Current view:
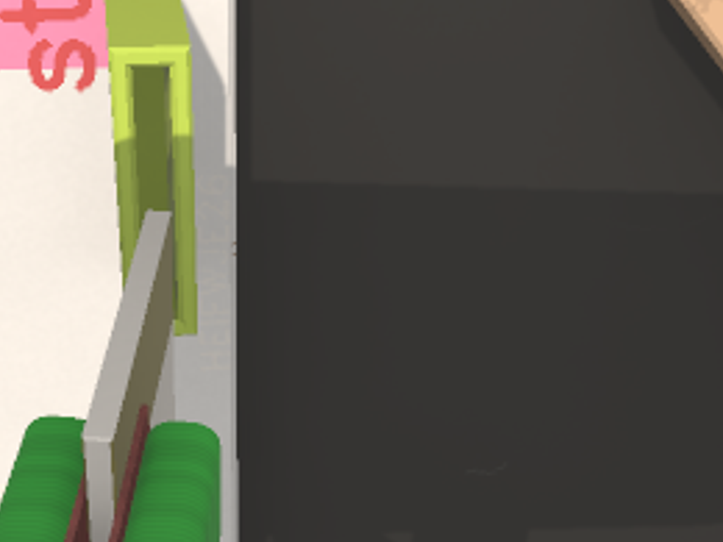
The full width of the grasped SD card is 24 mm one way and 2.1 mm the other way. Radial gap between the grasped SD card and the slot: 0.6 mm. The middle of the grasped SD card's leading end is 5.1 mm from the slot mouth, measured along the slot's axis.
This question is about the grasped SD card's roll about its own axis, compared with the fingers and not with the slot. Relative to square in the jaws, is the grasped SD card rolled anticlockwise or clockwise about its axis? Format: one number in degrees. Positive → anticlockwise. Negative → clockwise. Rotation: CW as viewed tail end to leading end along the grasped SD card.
-1
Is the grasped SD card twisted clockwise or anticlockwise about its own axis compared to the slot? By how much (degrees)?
Clockwise, 1°
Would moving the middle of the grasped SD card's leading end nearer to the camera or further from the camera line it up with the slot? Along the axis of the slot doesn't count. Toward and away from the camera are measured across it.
Nearer
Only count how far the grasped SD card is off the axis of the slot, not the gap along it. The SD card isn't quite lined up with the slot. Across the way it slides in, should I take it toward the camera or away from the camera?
toward
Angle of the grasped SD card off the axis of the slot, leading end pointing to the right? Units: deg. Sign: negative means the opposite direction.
11
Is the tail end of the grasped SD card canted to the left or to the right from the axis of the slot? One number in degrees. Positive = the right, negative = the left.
-11
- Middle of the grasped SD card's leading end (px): [162, 327]
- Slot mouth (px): [156, 203]
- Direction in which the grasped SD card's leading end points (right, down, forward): [0.02, -0.59, 0.81]
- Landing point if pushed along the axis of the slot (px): [158, 299]
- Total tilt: 11°
